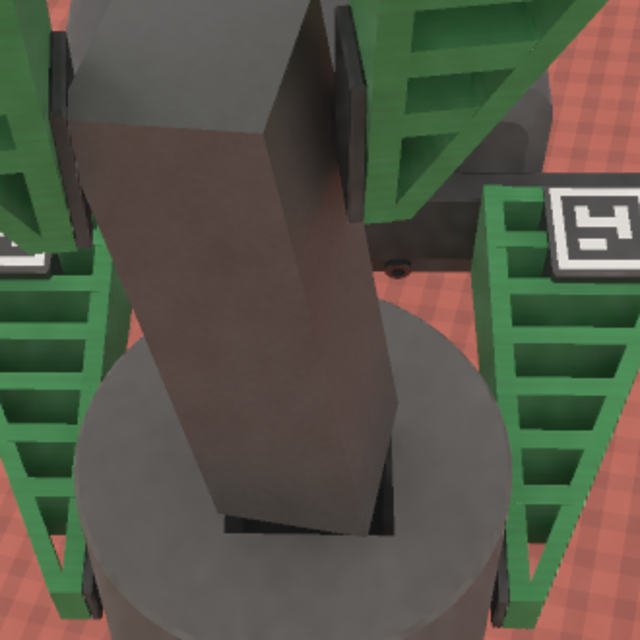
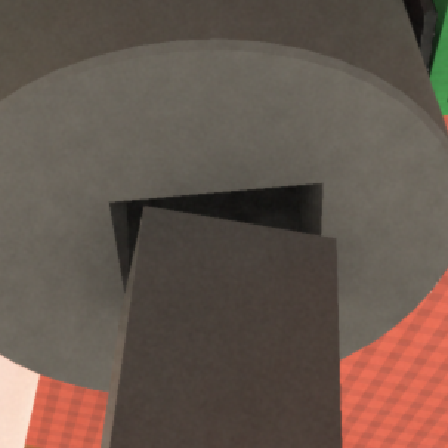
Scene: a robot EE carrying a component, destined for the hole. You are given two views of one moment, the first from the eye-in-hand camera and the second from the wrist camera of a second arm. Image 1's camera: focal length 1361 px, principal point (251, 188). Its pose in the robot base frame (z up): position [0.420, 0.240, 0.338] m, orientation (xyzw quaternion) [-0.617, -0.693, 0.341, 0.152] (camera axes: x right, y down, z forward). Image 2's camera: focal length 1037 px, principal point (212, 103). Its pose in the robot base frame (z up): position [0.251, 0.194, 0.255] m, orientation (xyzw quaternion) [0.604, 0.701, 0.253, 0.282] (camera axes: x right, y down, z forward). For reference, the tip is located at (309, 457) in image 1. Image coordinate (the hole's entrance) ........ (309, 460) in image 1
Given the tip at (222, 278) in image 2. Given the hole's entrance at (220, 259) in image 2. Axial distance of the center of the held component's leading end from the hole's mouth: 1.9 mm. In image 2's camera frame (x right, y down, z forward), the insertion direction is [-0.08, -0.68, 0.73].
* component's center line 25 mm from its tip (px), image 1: (275, 341)
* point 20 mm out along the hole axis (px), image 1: (308, 367)
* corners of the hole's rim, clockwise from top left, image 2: (108, 202), (323, 182), (317, 309), (130, 327)
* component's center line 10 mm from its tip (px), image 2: (216, 365)
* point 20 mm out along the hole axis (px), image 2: (239, 438)
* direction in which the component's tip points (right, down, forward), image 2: [0.06, -0.70, 0.71]
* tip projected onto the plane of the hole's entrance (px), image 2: (220, 264)
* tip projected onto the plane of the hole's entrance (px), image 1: (309, 465)
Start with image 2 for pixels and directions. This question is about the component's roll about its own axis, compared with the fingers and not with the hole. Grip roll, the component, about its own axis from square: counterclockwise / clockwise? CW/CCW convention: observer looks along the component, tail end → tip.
clockwise
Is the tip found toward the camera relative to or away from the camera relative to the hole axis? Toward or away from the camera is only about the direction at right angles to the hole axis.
away
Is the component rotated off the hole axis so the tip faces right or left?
right
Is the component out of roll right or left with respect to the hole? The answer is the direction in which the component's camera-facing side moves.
right
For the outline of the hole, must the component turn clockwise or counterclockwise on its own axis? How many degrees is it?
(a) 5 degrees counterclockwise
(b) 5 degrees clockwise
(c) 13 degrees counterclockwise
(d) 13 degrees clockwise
c
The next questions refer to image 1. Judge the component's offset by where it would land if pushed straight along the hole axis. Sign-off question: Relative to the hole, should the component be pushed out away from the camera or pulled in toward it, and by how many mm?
Out away from the camera, 0.8 mm
